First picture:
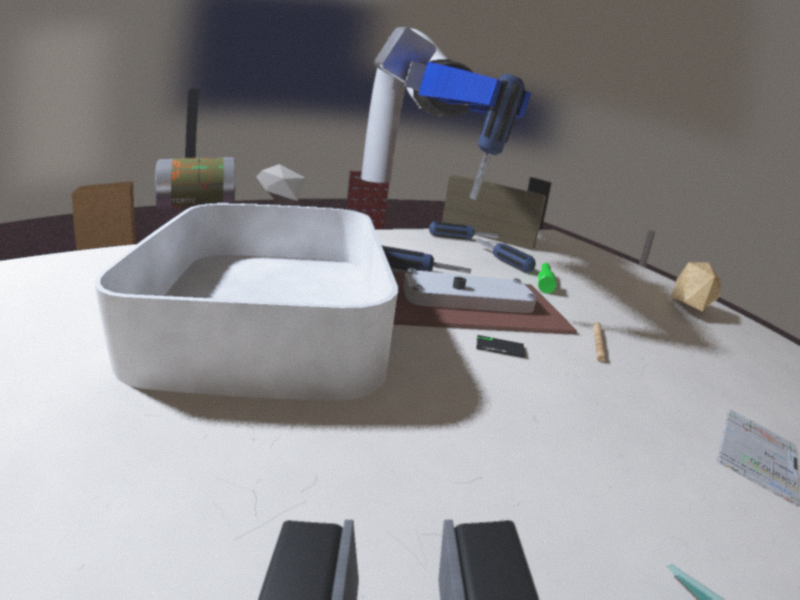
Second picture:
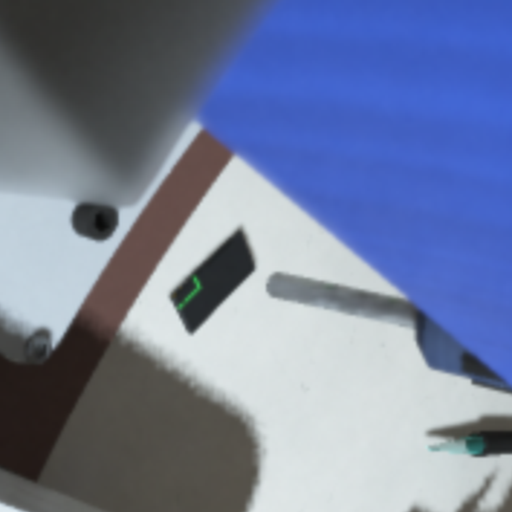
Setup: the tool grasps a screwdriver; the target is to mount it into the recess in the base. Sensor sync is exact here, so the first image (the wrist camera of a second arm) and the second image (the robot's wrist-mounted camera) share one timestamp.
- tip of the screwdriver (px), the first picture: (472, 198)
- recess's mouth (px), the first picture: (460, 278)
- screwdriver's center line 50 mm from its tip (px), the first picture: (497, 126)
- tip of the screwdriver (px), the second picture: (272, 284)
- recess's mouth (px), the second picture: (102, 221)
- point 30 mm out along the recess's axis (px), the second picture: (183, 244)
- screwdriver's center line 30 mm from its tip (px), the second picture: (418, 315)
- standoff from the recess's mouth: 57 mm
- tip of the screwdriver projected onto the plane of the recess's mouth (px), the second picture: (101, 230)
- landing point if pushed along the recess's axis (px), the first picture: (458, 279)

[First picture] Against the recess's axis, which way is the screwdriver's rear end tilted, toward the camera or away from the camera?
toward

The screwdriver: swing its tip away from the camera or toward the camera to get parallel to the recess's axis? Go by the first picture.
toward

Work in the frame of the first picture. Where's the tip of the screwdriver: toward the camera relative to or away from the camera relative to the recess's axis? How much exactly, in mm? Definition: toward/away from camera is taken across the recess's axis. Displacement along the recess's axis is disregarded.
toward, 2 mm

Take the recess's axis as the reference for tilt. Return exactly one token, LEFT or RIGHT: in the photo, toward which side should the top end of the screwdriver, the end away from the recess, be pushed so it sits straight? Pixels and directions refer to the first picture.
LEFT

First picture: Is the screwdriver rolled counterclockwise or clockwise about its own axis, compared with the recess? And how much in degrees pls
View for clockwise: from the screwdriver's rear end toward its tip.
Can't tell exactly from this view: somewhere between 15° clockwise and 22° counterclockwise. I'd look again from closer, or from another side.
